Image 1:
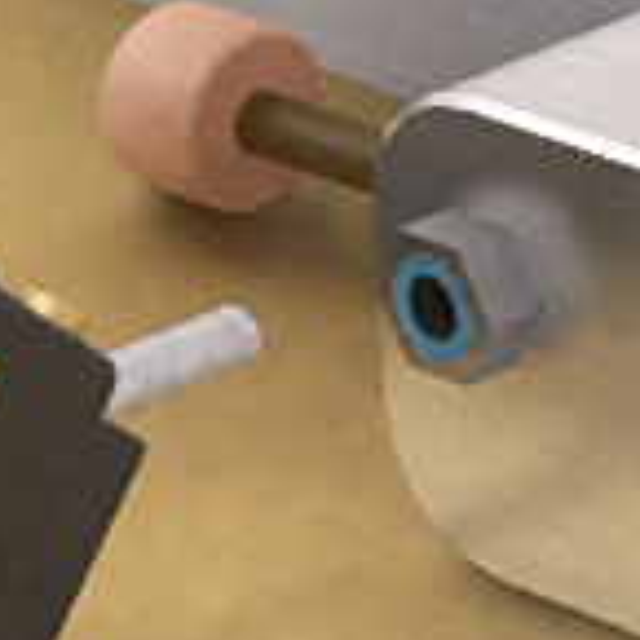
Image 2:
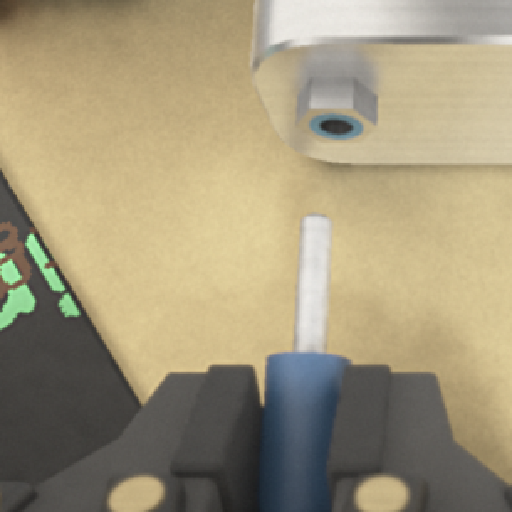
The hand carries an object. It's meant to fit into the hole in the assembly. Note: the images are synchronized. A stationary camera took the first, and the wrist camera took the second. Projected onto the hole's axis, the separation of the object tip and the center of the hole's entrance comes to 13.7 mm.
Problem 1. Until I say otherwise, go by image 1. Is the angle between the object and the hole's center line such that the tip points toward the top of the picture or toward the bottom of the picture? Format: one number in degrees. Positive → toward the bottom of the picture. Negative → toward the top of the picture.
0.3
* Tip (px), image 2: (317, 217)
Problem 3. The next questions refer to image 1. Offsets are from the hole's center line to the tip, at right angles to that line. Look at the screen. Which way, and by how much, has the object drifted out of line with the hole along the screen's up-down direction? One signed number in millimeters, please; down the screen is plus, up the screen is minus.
-3.0 mm
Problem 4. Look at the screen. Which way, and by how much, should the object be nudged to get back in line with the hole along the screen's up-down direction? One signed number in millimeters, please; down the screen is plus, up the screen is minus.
+3.0 mm
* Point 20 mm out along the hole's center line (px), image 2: (330, 272)
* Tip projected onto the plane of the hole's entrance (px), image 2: (321, 116)
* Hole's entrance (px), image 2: (336, 126)
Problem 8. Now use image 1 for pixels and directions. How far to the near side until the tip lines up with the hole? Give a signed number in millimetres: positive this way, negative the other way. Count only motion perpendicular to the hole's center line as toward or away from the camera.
0.0
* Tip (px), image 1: (246, 333)
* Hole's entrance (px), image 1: (432, 308)
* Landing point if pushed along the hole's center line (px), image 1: (413, 263)
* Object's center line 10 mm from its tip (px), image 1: (119, 385)
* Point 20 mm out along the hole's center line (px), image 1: (187, 412)
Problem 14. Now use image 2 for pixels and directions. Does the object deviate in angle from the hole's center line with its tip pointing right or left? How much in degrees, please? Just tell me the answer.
Right, 0.3°
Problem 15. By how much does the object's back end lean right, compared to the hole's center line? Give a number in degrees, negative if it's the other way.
-0.3
